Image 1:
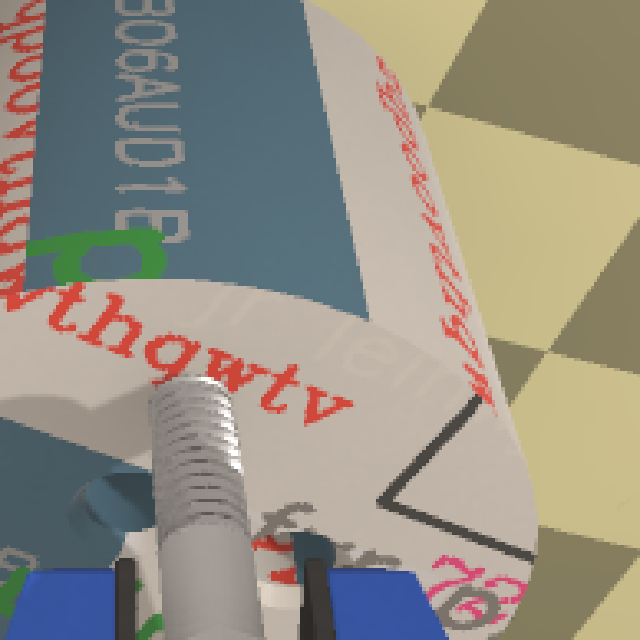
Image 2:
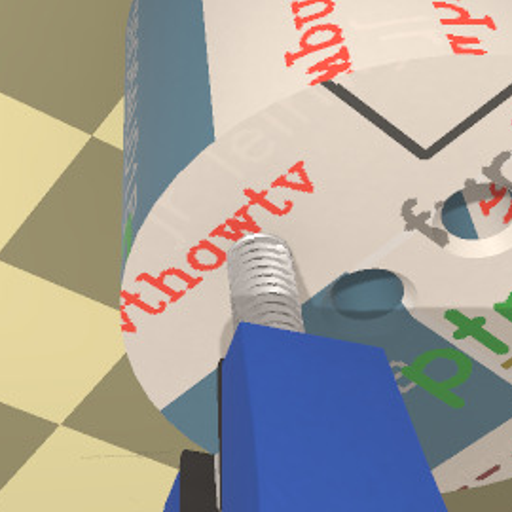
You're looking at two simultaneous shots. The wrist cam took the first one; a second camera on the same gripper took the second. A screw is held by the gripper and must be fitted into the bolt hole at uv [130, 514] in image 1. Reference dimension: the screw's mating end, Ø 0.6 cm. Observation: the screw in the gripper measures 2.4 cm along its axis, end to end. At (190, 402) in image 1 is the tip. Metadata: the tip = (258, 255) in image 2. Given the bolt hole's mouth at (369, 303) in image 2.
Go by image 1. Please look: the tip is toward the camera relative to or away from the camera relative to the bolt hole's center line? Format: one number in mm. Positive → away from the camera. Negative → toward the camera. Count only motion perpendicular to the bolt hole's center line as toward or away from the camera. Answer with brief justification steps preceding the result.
Image 1: tip at (190, 402), bolt hole at (130, 514)
Image 2: tip at (258, 255), bolt hole at (369, 303)
Let g be the gap along the axis, d the offset away from image 1's camera, and s the offset to the right in image 1
s ≈ 4.5 mm
In image 1 it looks -6.9 mm out along the axis: 0.81 g + 0.59 d - 0.01 s = -6.9
In image 2 it looks -8.7 mm across the axis (right is positive): 0.9 d + 0.44 s = -8.7
Solving: g = 0.2 mm, d = -11.9 mm
=> -11.9
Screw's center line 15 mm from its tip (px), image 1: (211, 608)
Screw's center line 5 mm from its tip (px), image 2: (264, 301)
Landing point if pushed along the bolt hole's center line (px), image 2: (258, 253)
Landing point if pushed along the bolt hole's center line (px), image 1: (190, 399)

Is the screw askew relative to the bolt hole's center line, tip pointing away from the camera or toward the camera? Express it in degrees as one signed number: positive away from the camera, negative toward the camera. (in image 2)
2

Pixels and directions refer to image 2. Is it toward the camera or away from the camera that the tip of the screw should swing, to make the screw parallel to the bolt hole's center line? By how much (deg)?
Toward, 2°
